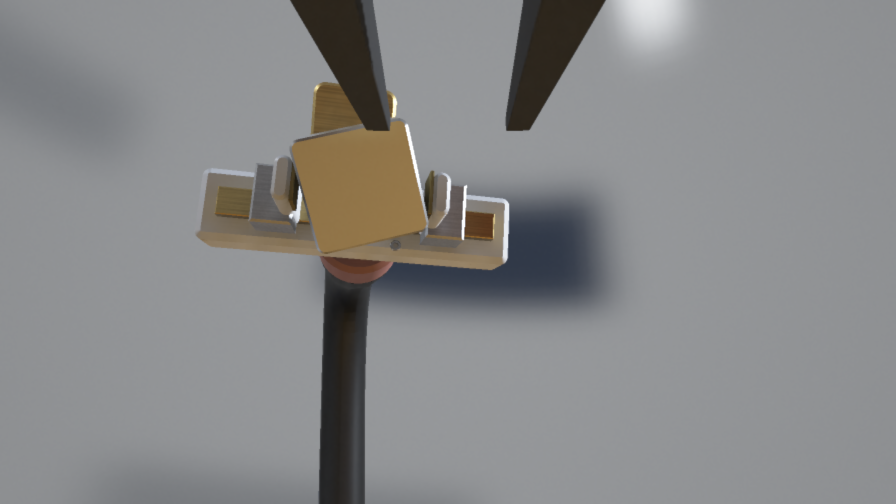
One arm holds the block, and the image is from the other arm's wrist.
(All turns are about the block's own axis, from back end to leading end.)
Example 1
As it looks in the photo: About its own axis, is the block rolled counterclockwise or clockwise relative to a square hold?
counterclockwise
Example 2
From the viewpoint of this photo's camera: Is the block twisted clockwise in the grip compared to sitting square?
no
